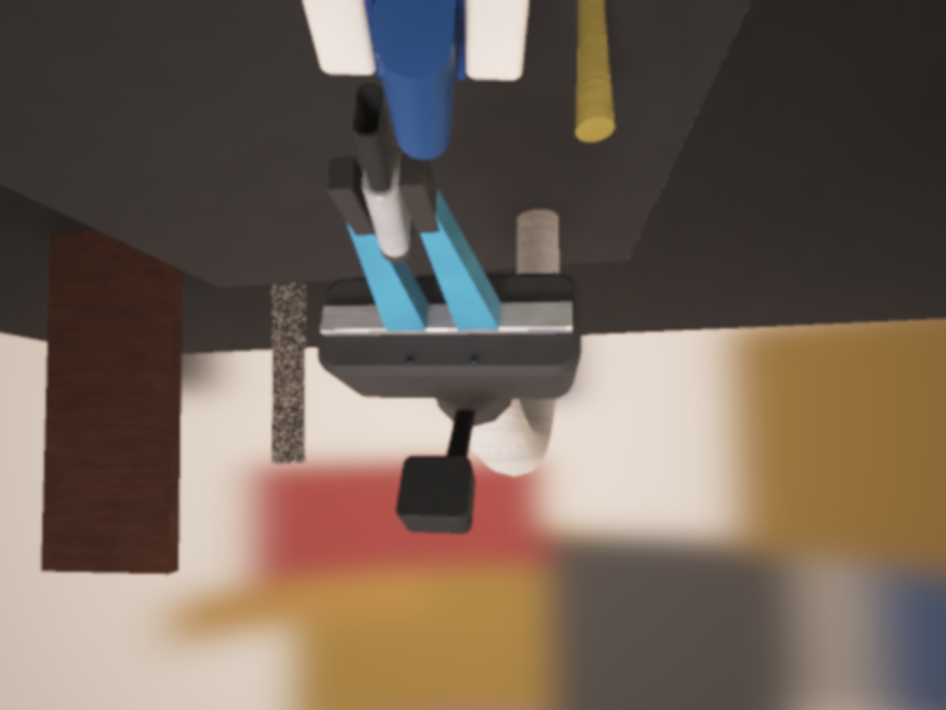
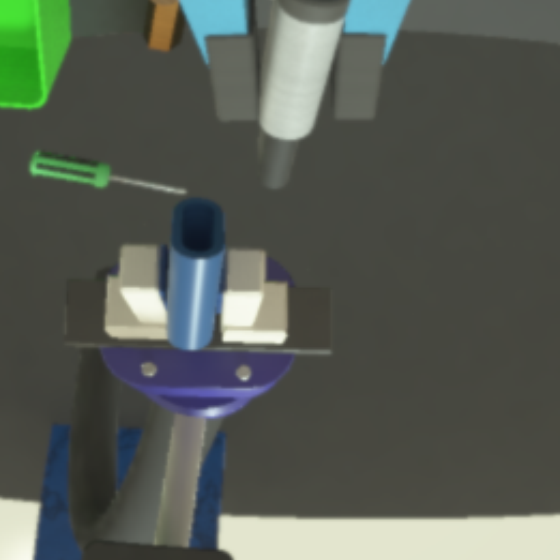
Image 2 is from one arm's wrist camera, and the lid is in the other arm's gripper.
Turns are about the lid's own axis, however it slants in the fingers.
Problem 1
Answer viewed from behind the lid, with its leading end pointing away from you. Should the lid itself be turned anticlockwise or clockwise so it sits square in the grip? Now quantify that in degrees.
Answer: 2.6° anticlockwise

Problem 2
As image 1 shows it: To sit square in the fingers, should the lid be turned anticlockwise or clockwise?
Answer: Anticlockwise
